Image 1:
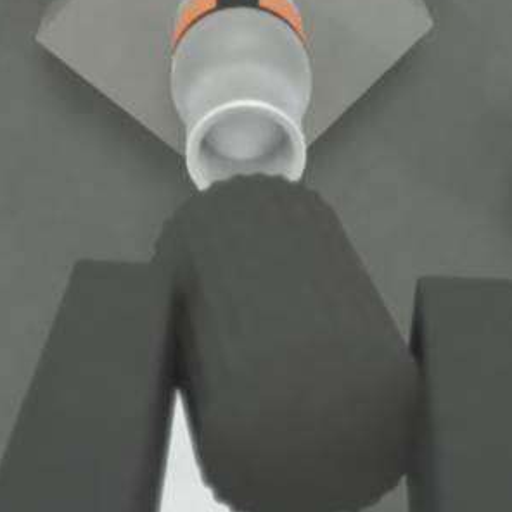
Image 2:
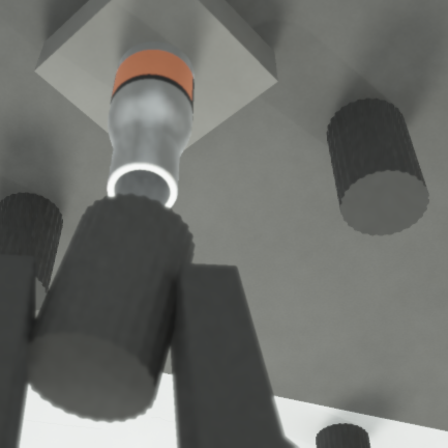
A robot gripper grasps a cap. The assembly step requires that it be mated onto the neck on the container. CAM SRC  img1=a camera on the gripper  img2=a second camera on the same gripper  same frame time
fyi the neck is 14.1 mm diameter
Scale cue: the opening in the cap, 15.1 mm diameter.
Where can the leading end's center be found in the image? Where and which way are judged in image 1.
(249, 260)

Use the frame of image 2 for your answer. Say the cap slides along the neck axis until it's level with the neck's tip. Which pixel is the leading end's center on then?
(143, 176)

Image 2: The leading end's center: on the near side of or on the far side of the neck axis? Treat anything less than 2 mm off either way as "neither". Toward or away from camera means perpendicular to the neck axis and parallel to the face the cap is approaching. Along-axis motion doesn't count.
near side

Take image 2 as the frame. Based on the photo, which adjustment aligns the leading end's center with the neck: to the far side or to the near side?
far side

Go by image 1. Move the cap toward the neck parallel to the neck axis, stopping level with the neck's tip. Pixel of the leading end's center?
(244, 185)

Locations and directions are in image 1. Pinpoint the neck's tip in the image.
(246, 156)

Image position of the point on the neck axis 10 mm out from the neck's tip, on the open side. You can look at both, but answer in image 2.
(138, 225)

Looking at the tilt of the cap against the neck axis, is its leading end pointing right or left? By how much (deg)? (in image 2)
right, 9 deg

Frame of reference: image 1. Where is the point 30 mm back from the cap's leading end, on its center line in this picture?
(314, 429)

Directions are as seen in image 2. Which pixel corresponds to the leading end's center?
(136, 239)

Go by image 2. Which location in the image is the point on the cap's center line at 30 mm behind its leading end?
(88, 375)

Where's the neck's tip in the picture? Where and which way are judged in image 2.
(142, 191)

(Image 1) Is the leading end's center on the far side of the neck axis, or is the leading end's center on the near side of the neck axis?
far side

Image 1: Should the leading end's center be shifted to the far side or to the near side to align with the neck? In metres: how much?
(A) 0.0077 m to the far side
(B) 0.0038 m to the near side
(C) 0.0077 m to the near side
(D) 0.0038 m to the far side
B
